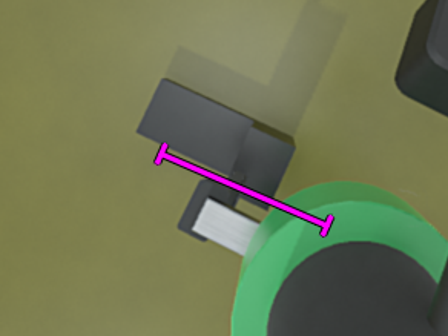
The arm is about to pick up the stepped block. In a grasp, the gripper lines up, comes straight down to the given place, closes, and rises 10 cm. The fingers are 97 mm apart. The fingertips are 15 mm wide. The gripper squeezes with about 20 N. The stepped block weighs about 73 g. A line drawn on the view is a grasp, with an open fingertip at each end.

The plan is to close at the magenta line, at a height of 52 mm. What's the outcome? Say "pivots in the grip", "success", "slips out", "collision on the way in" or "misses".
misses
